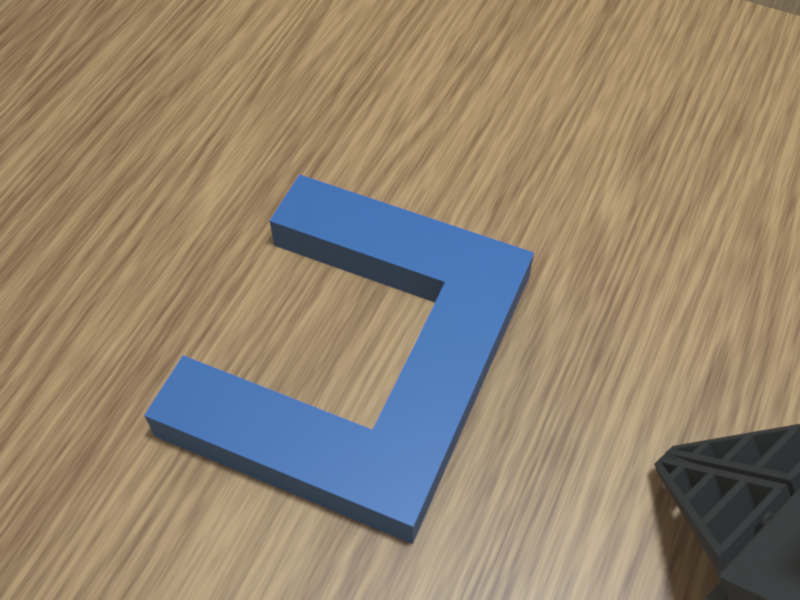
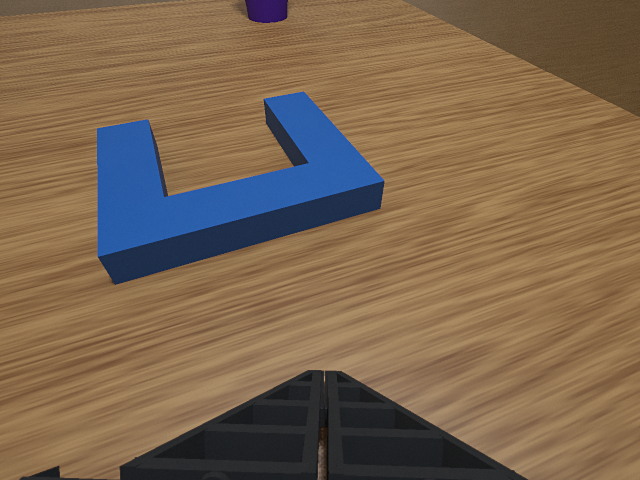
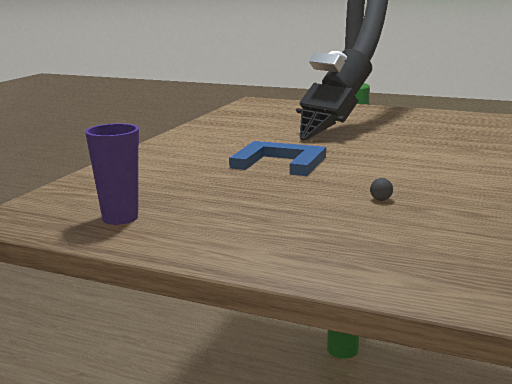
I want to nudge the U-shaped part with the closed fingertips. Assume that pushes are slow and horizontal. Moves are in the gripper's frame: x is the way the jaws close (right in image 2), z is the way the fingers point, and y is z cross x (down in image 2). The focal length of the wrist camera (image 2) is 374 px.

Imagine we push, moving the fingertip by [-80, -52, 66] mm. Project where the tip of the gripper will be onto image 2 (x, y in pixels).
[163, 205]

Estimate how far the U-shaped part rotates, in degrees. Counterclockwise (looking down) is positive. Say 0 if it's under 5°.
-23
